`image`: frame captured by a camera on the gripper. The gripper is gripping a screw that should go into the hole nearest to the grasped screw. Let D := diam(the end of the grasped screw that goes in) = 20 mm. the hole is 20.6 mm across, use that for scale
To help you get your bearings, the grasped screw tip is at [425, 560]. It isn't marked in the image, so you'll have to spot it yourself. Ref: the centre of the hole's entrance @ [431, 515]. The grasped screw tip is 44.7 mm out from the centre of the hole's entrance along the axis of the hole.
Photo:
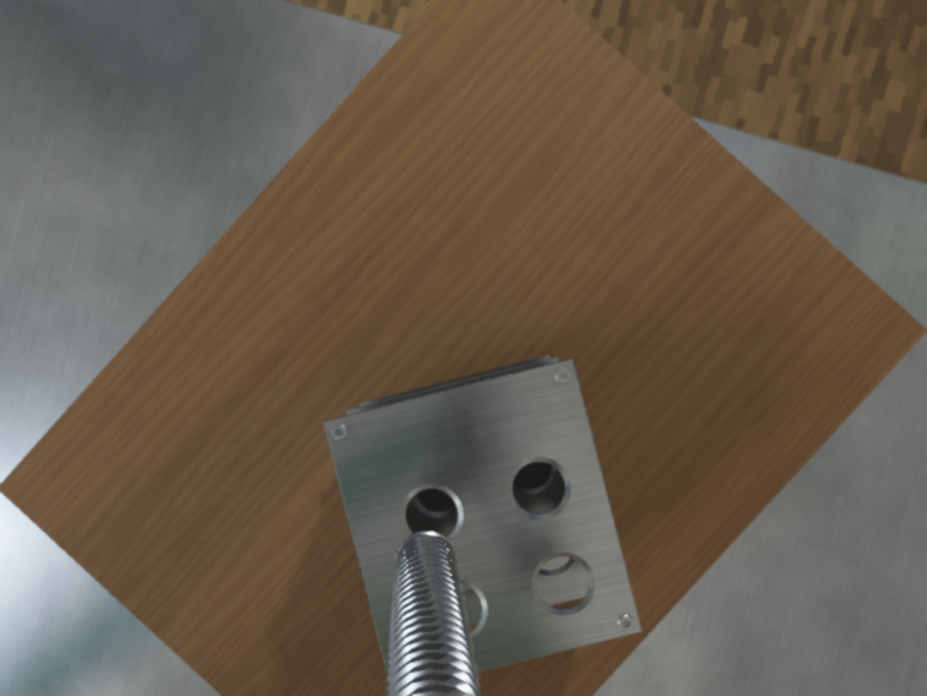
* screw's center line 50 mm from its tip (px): [430, 647]
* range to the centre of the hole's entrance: 25.0 cm
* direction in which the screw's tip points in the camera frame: [-0.08, -0.07, 0.99]
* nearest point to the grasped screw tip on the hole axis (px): [422, 554]
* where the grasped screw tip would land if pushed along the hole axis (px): [434, 520]
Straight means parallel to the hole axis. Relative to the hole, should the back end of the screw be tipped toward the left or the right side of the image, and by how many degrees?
Toward the left side, 6 degrees
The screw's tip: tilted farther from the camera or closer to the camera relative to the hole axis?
closer
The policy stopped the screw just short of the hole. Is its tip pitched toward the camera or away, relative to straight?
Its tip is pitched toward the camera.
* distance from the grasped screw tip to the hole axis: 2 mm
